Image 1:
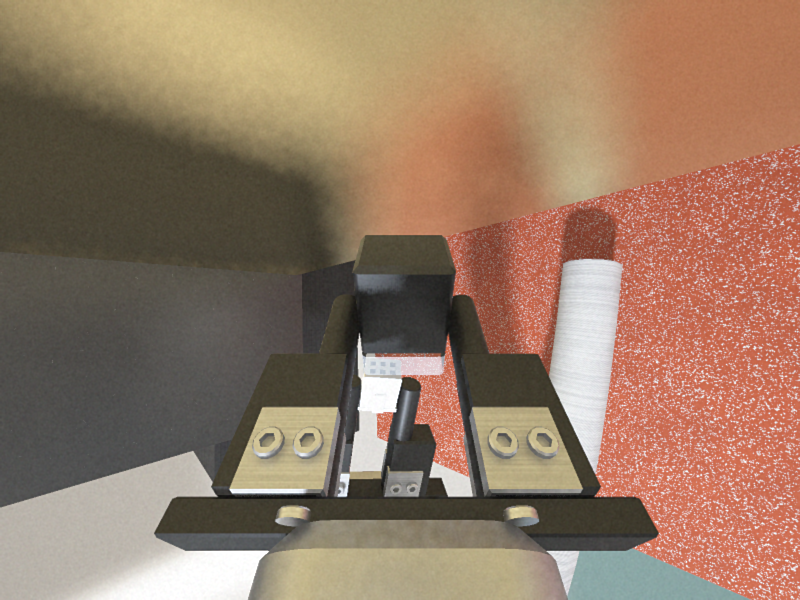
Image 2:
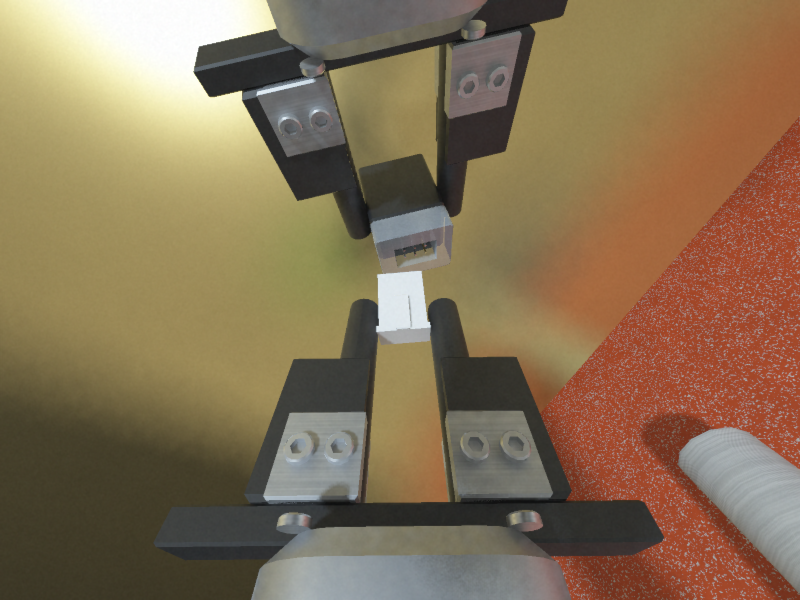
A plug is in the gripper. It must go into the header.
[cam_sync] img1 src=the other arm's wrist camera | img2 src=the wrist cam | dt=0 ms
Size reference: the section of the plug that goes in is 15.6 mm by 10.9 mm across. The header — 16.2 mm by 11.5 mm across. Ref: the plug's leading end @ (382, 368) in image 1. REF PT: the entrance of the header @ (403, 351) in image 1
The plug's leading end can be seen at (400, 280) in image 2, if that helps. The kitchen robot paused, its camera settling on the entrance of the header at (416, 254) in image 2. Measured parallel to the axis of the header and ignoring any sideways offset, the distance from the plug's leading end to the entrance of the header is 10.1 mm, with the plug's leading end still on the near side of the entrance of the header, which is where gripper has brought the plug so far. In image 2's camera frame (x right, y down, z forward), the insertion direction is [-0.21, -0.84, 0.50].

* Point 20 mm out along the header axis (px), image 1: (403, 383)
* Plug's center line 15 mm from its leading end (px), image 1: (379, 389)
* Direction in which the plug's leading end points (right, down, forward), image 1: [0.15, -0.80, -0.58]
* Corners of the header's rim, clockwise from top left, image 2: (394, 250), (436, 239), (436, 258), (397, 268)
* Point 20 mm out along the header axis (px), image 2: (429, 297)
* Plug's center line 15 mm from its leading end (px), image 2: (403, 316)
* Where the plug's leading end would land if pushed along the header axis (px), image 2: (394, 259)
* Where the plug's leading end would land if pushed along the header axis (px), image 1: (382, 351)
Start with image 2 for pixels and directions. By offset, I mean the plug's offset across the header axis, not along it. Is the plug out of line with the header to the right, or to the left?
left
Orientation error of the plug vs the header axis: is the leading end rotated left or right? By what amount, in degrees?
9 degrees right
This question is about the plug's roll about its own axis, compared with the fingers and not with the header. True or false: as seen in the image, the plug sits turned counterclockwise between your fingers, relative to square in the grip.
True
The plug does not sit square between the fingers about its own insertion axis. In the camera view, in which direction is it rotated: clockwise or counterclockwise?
Counterclockwise
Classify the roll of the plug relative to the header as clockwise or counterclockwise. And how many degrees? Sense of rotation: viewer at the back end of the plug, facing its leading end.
3 degrees clockwise
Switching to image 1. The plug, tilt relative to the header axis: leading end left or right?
Right
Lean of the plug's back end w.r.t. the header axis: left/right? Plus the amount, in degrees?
9 degrees left
